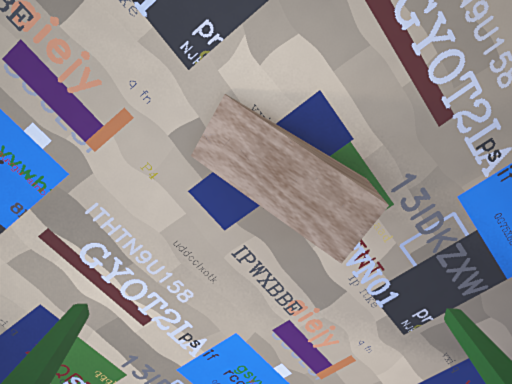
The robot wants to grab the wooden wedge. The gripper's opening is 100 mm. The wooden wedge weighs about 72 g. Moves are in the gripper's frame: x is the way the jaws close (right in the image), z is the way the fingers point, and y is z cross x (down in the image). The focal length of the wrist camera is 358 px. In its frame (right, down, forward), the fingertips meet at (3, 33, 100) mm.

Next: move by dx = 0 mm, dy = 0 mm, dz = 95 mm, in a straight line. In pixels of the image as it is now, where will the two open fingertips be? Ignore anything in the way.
(165, 183) and (355, 186)

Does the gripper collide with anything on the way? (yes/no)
no

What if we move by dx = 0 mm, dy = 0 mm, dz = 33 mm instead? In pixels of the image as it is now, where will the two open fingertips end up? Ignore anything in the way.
(127, 245) and (400, 250)
